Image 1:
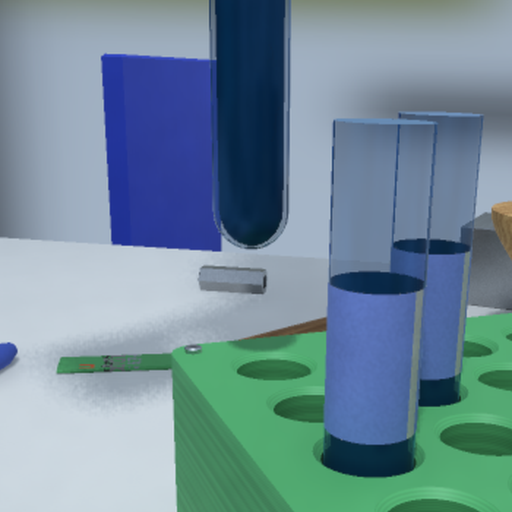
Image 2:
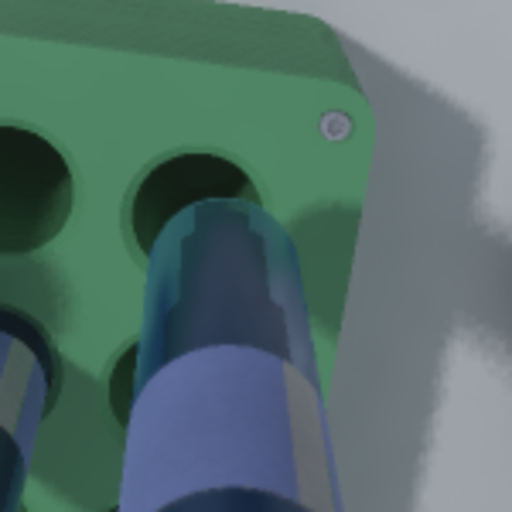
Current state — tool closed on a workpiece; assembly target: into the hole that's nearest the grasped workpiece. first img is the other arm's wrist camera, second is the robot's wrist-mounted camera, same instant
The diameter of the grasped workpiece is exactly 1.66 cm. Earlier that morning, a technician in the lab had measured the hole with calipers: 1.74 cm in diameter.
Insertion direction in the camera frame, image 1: [-0.03, 0.94, 0.33]
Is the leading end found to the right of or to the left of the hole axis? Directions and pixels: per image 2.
Right
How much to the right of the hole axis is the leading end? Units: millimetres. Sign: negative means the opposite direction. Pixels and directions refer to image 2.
+3
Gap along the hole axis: 27 mm
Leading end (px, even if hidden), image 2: (222, 251)
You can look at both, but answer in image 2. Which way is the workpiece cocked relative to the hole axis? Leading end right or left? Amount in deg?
0 degrees
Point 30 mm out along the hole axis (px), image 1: (275, 237)
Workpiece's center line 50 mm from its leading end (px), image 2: (228, 427)
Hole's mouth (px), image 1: (274, 365)
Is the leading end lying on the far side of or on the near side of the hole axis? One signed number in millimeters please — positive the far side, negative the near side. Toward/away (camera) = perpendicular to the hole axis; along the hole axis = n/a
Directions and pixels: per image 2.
-4
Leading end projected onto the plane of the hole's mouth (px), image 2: (219, 187)
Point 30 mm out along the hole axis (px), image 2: (197, 296)
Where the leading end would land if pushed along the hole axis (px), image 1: (251, 364)
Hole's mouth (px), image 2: (197, 220)
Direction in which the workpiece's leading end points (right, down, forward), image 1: [-0.02, 0.94, 0.34]
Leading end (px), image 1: (251, 248)
